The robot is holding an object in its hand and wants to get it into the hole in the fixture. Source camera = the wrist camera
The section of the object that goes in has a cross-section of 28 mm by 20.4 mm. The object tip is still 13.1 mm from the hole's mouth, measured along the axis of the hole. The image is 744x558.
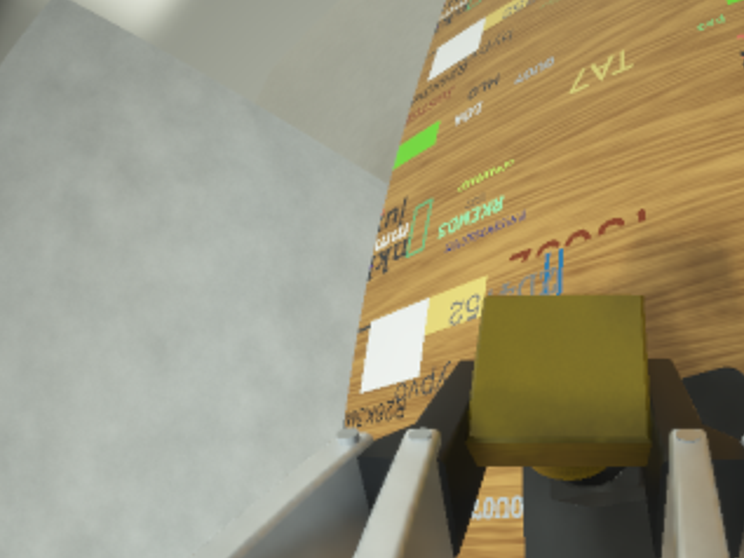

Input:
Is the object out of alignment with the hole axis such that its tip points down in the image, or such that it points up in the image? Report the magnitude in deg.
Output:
down, 21°

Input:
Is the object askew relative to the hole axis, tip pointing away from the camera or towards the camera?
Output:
away

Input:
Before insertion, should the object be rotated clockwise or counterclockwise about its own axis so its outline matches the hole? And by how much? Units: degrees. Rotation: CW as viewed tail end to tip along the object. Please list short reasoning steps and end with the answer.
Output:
Across its tip, its midline runs from (523, 448) to (615, 448)
Matched to the hole, that would run from (523, 449) to (615, 447)
So it's rolled about 1° clockwise
Final answer: counterclockwise, 1°

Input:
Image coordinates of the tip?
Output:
(569, 448)

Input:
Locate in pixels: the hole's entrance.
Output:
(590, 453)

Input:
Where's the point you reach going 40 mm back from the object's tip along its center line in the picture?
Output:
(562, 381)

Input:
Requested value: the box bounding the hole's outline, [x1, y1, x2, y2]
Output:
[555, 421, 629, 486]

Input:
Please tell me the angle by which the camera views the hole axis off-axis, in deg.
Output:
35°

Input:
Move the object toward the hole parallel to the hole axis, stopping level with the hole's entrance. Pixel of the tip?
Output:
(592, 456)

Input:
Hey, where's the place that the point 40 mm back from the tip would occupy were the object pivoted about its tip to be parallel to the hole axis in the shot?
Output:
(475, 417)
